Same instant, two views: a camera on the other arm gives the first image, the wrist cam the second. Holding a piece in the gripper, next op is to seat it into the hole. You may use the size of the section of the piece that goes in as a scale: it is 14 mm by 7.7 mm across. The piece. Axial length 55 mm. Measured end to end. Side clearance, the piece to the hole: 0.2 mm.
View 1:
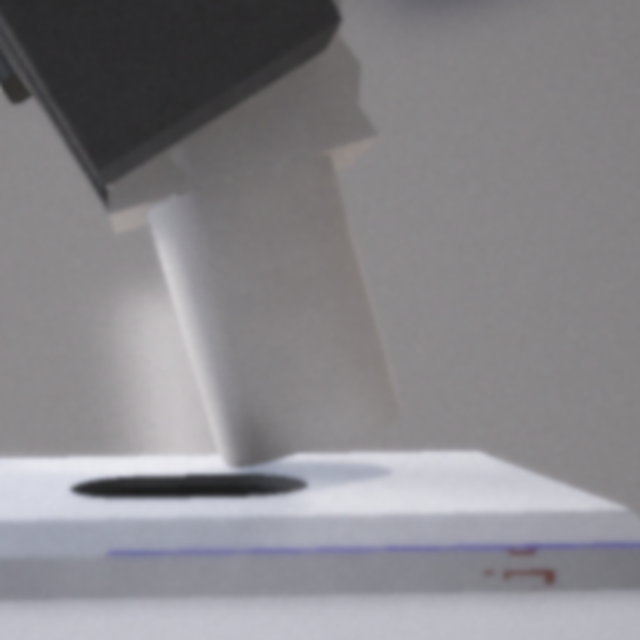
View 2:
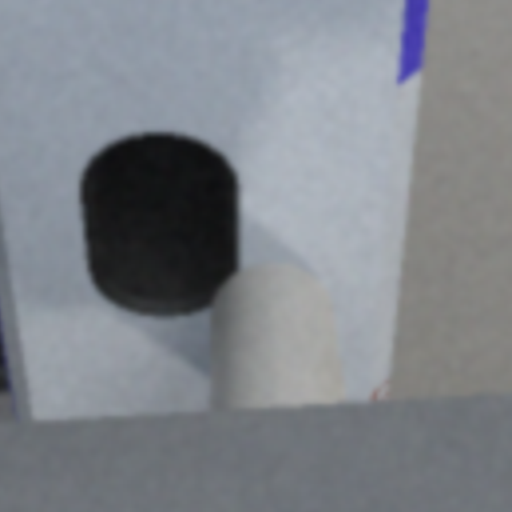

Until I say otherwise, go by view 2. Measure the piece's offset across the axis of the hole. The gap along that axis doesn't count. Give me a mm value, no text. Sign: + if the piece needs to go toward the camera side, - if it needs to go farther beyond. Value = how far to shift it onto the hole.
9

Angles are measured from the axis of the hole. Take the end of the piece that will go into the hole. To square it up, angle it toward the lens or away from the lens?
Toward the lens

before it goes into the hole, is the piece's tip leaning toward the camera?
no

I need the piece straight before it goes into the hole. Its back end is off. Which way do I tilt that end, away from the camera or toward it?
Away from the camera.

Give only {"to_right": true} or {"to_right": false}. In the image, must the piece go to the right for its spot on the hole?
{"to_right": false}

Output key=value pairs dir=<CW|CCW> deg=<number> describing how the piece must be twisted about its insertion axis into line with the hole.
dir=CW deg=3

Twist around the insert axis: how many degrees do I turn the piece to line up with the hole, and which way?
3°, clockwise
